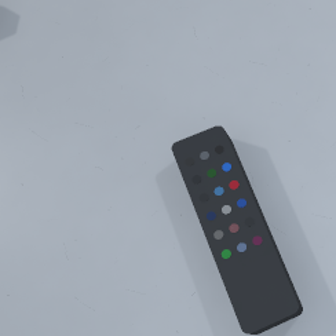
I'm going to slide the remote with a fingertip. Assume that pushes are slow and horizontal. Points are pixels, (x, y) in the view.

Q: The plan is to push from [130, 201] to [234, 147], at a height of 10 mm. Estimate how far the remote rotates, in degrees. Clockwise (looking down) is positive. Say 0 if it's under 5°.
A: 31
